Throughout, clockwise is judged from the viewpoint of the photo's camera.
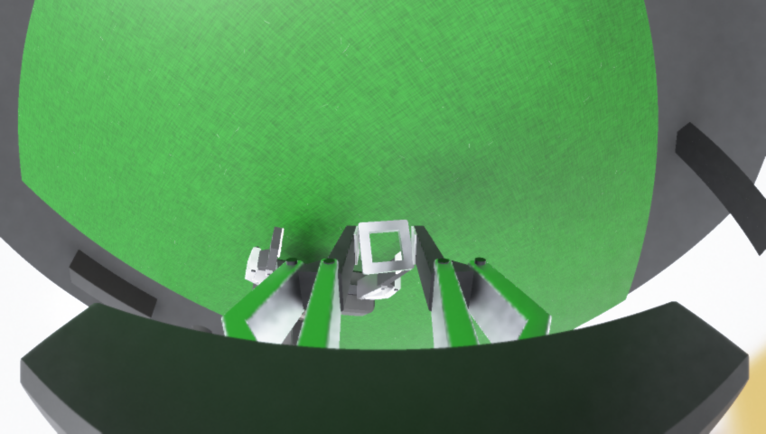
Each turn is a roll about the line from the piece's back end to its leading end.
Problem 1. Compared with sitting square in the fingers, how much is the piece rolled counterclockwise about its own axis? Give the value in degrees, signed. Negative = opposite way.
7

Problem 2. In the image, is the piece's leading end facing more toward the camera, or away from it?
Away

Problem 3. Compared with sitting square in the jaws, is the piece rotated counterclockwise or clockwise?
Counterclockwise
